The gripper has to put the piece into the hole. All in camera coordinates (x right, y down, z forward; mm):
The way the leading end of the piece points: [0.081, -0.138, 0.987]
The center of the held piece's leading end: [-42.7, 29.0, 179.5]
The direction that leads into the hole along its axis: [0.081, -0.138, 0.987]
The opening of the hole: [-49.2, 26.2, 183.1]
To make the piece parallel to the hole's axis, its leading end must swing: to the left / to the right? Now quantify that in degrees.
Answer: 0°
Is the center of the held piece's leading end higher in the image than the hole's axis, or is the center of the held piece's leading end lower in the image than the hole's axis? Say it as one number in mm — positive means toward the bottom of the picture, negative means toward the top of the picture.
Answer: +2.3
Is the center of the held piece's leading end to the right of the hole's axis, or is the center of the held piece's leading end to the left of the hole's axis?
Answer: right
